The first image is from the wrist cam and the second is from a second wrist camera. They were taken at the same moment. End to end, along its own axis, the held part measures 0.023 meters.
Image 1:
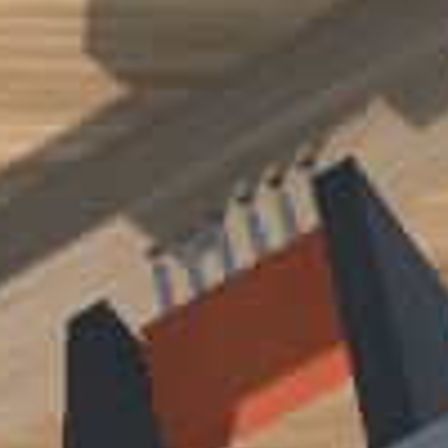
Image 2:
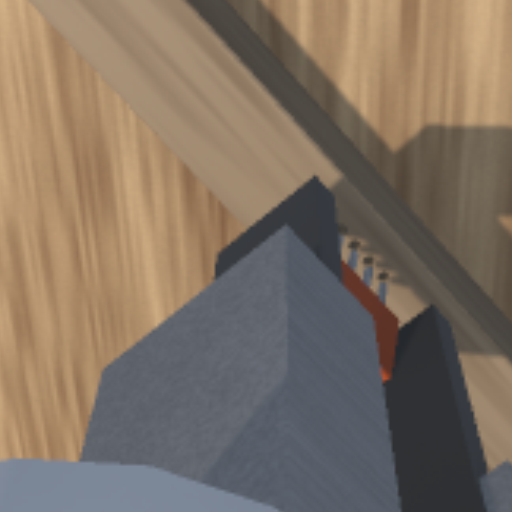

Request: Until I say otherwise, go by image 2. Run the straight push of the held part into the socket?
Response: Yes. It's lined up and straight, so slide it straight in.
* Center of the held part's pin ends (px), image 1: (235, 223)
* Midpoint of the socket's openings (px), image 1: (231, 209)
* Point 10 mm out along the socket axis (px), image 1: (250, 280)
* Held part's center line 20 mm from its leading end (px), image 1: (276, 375)
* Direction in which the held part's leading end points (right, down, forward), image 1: [-0.17, -0.60, 0.78]
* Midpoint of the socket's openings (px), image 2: (347, 238)
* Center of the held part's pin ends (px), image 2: (346, 246)
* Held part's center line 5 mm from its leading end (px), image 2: (342, 263)
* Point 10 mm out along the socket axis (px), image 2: (339, 273)
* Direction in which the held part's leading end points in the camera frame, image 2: [0.16, -0.56, 0.81]
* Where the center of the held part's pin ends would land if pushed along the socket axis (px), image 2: (348, 238)
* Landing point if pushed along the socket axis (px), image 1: (231, 208)
